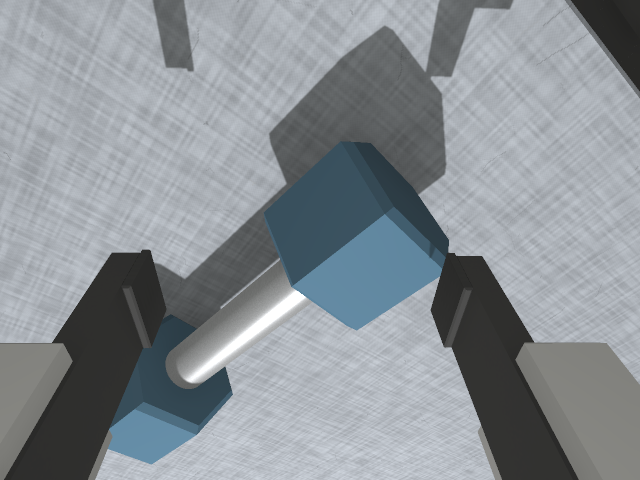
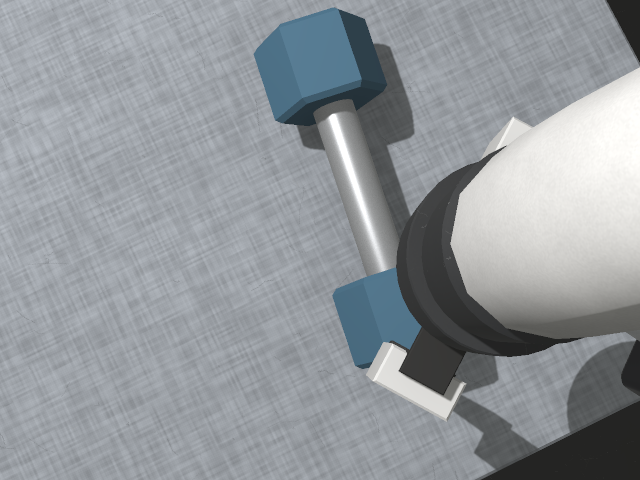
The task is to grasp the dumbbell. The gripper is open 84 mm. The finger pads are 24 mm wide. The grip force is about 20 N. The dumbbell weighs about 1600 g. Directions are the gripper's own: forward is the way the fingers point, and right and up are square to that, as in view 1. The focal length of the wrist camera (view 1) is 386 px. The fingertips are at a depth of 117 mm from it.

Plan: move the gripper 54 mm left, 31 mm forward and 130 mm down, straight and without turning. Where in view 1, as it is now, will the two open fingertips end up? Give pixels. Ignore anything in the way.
(124, 419) and (278, 418)

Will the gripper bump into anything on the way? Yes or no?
Yes

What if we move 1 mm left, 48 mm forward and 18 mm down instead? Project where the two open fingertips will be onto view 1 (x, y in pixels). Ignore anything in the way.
(200, 237) and (395, 239)

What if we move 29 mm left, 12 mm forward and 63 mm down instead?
(128, 374) and (330, 373)

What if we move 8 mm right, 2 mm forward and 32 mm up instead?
(169, 180) and (492, 186)

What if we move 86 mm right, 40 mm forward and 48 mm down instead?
(396, 302) and (572, 303)

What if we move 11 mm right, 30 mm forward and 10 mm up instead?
(211, 200) and (449, 204)

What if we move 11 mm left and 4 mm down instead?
(126, 290) and (401, 291)
